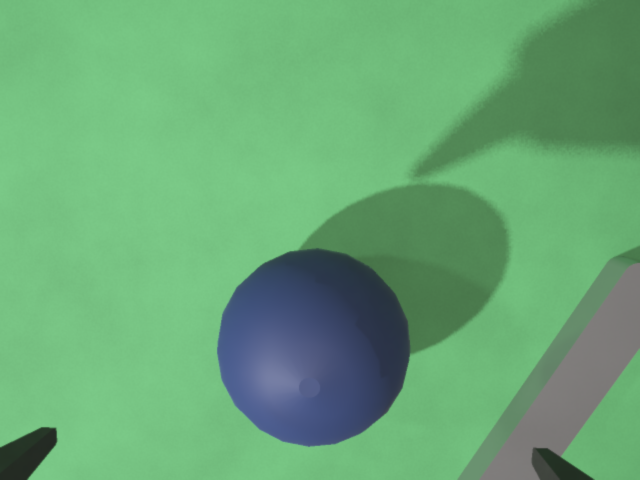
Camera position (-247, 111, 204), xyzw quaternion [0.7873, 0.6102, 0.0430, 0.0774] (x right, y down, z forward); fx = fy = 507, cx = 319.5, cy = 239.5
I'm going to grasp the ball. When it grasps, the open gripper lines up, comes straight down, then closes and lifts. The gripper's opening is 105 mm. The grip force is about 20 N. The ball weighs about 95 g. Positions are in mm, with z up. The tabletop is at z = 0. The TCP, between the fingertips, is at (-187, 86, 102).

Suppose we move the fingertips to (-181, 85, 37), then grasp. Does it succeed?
Yes.
